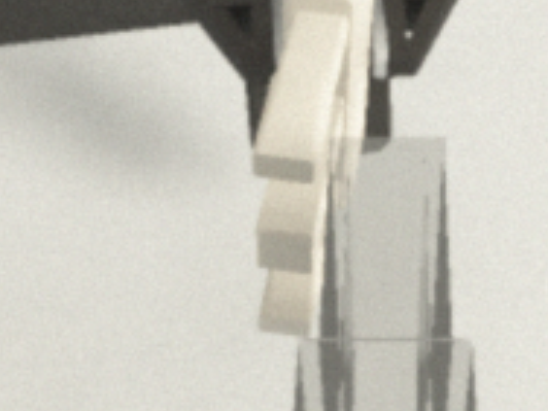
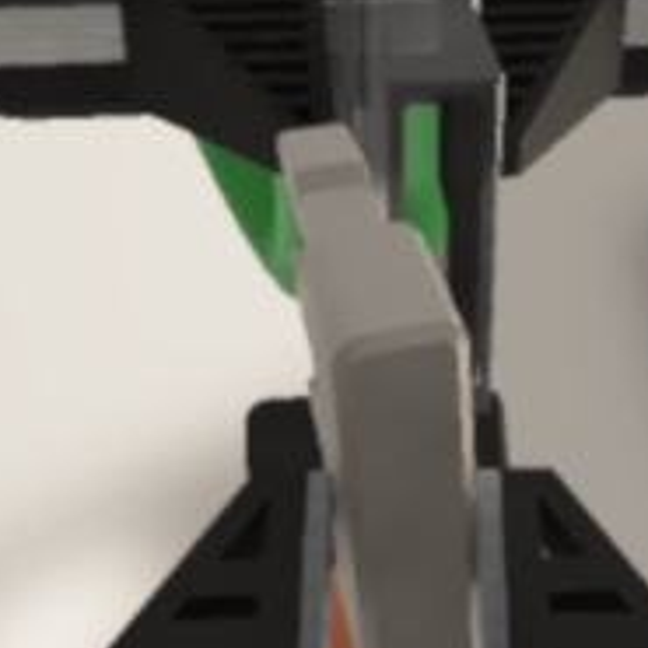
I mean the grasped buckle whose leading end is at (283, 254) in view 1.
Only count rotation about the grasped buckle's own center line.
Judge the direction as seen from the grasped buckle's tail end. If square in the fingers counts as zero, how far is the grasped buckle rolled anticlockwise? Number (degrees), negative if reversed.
4
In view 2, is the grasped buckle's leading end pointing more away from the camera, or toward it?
Away
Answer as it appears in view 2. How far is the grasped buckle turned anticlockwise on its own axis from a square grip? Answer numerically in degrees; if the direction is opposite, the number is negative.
4
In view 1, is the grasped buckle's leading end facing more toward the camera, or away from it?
Toward
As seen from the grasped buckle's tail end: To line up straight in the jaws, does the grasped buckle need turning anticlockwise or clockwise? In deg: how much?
Clockwise, 4°
